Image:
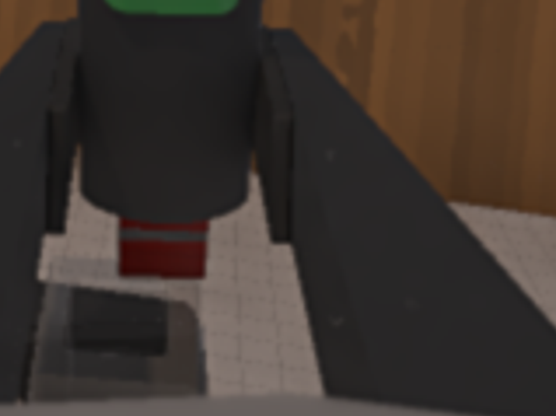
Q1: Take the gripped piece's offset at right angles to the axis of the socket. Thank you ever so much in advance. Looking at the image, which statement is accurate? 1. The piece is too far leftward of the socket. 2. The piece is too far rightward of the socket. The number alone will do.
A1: 2

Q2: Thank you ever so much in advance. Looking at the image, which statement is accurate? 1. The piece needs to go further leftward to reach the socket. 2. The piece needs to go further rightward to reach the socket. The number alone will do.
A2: 1

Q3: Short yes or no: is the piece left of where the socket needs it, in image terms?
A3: No

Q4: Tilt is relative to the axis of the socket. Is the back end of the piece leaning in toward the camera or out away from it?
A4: toward

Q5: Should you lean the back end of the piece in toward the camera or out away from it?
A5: away

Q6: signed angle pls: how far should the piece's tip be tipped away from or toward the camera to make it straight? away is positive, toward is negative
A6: -3°

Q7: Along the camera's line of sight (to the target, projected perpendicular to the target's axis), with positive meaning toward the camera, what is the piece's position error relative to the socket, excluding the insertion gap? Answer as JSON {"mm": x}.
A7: {"mm": -8.2}

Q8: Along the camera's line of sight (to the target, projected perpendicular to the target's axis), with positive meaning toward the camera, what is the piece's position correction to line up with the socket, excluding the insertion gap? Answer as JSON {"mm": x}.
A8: {"mm": 8.2}

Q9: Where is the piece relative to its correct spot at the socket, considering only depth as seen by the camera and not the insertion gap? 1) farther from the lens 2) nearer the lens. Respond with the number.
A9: 1
